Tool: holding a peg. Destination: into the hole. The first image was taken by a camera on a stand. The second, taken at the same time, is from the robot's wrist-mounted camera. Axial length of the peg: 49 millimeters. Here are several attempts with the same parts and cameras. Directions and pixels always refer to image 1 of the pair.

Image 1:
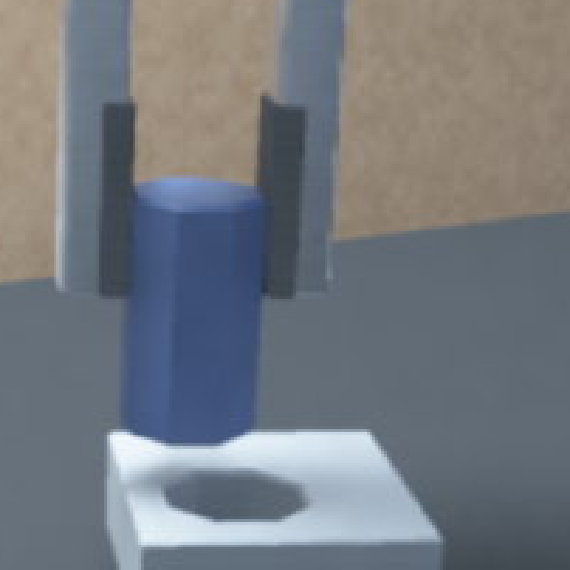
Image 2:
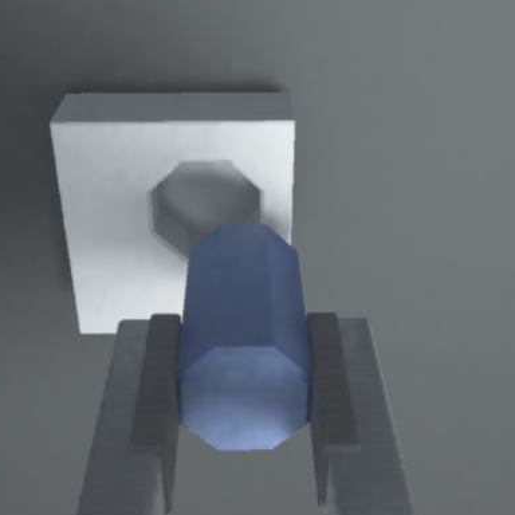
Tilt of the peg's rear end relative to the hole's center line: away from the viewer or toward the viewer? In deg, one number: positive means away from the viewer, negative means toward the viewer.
0
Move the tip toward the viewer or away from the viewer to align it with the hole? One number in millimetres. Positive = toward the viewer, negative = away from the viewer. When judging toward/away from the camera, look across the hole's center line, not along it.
8
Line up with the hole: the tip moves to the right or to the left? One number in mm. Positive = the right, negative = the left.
11
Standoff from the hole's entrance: 11 mm

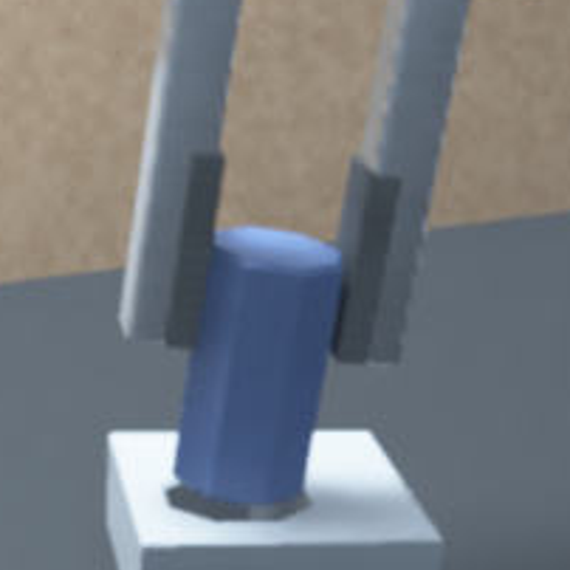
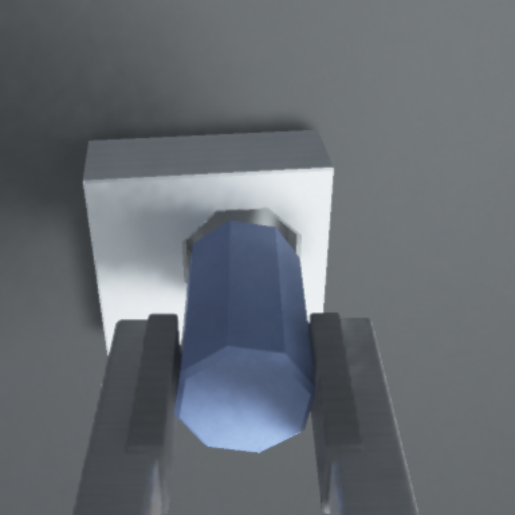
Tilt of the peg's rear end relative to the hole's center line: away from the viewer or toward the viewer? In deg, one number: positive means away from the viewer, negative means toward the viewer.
-2
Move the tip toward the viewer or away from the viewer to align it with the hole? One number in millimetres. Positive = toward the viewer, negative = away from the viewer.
0
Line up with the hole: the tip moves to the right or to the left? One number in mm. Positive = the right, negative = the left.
0
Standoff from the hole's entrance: 3 mm

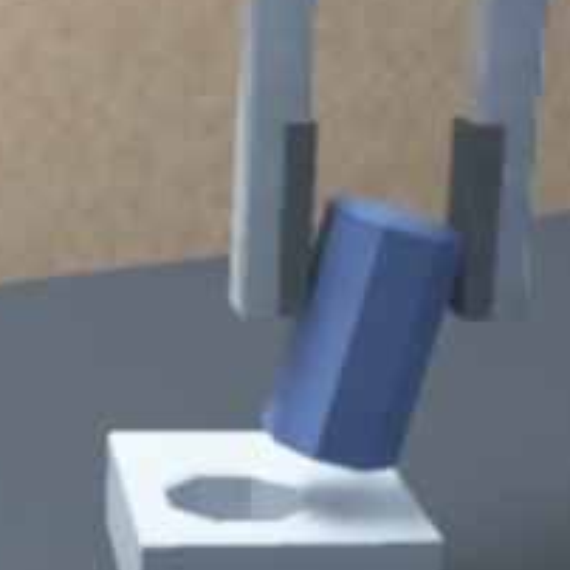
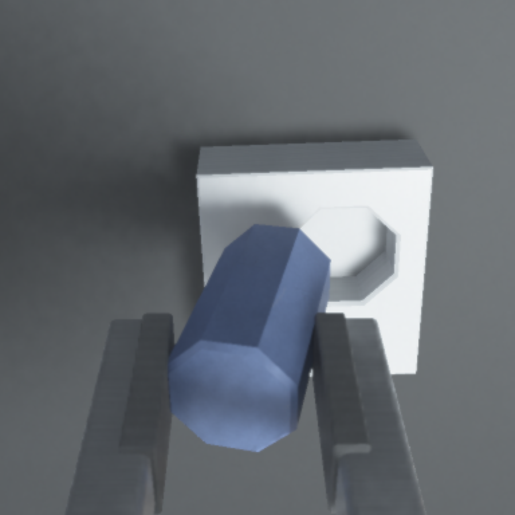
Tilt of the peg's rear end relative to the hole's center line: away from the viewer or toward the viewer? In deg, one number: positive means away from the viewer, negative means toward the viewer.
5
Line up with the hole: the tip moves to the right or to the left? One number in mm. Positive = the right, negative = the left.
-18
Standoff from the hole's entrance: 11 mm

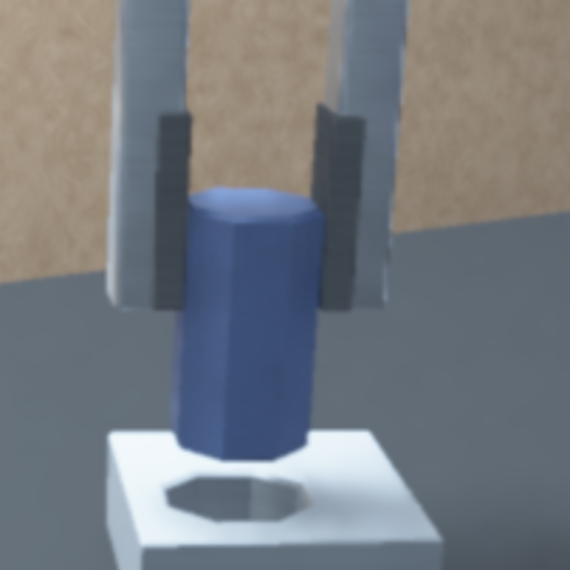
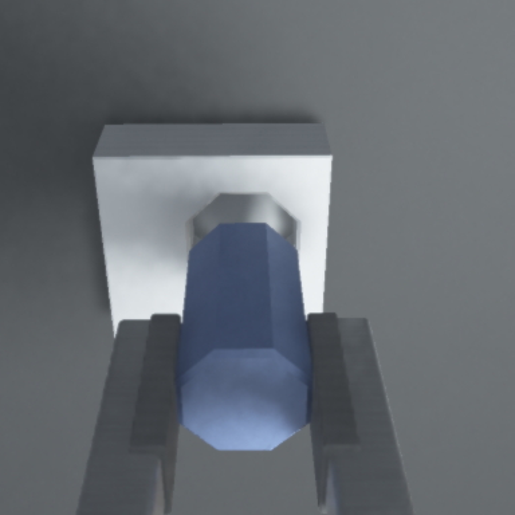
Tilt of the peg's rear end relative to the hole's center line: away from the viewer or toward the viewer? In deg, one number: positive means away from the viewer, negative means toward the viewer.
0
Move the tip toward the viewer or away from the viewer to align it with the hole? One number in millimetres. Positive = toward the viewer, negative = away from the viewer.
0
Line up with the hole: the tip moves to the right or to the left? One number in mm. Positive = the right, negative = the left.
0
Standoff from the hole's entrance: 11 mm
